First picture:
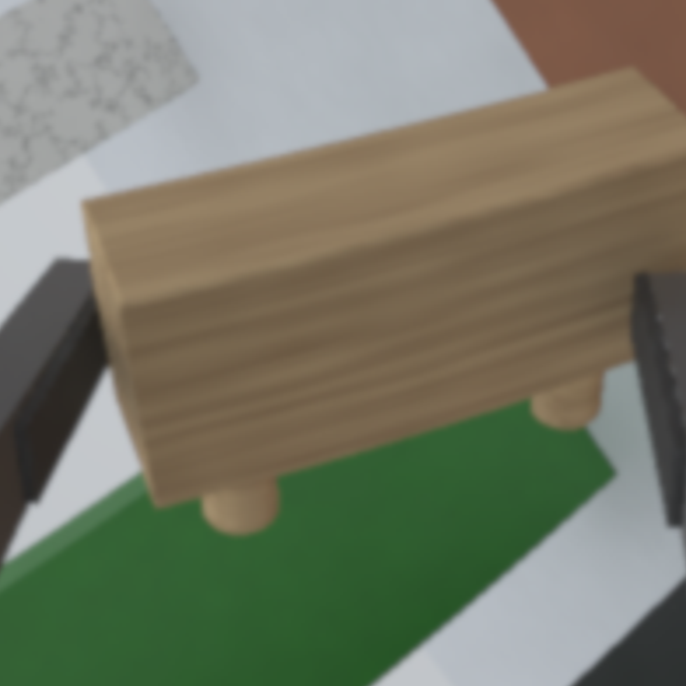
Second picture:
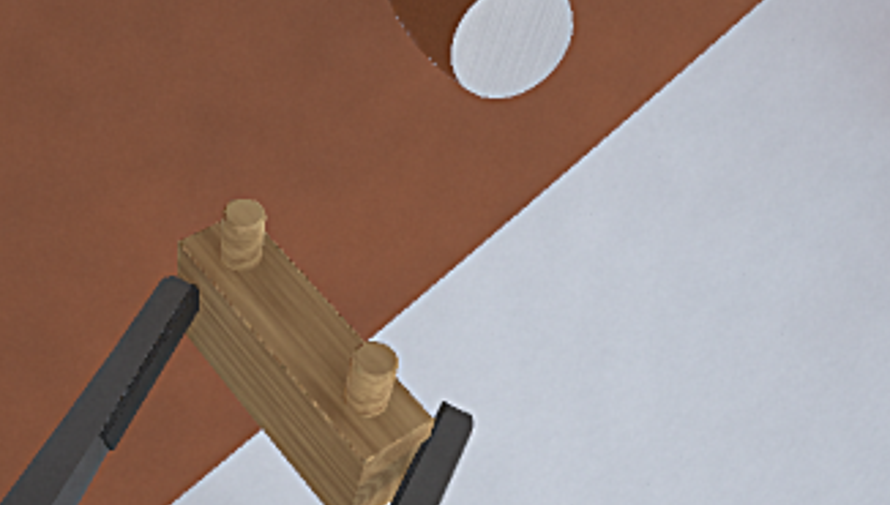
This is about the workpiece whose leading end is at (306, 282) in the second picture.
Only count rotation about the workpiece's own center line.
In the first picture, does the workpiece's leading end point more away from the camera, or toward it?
away

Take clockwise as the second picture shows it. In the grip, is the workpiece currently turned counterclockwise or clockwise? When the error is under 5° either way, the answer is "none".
clockwise

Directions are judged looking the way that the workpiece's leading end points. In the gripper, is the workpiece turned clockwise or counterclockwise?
counterclockwise
